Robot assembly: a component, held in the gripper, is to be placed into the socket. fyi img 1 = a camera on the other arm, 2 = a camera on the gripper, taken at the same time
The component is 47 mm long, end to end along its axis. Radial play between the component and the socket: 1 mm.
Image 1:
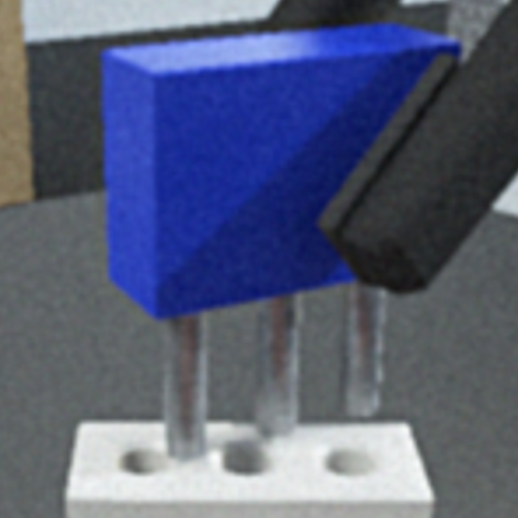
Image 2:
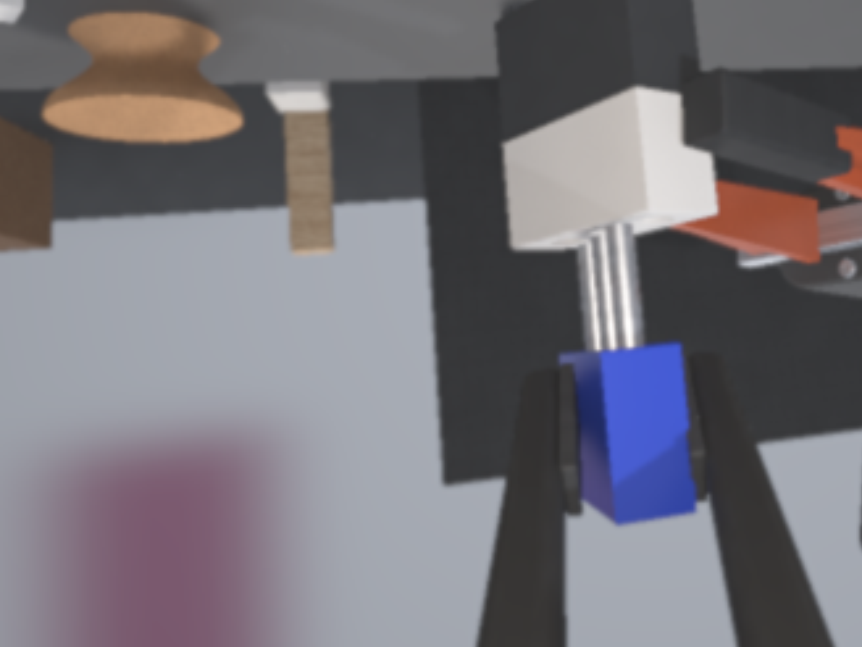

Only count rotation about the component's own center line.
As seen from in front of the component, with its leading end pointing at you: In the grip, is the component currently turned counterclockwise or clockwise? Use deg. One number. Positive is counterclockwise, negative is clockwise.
14.1

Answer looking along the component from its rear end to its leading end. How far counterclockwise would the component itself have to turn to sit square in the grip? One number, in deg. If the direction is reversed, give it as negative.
14.1

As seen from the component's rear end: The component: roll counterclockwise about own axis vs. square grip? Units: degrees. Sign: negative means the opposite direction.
-14.1

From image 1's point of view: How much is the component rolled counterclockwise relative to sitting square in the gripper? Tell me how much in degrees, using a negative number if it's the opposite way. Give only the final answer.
-14.1
